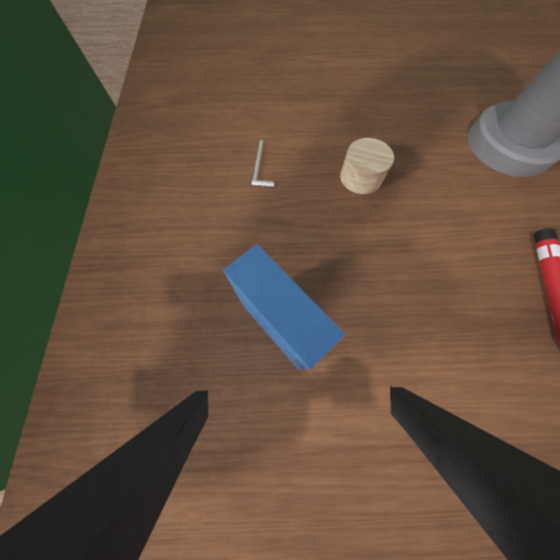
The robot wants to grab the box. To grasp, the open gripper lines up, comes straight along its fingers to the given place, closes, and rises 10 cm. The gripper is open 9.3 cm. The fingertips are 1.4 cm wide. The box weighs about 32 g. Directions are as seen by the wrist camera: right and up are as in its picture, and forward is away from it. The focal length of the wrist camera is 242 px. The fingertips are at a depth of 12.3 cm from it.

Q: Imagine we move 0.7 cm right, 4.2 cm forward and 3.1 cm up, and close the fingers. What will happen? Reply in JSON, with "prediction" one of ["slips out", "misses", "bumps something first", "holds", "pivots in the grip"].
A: {"prediction": "holds"}

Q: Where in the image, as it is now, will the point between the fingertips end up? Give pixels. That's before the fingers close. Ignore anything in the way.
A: [304, 324]

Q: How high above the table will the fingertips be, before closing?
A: 3.4 cm

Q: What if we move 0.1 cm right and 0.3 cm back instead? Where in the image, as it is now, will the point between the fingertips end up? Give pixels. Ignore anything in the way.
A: [302, 404]

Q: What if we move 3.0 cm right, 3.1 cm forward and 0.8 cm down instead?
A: [342, 389]

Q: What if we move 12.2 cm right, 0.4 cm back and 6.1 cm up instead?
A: [547, 281]

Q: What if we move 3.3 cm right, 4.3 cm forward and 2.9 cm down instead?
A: [342, 413]
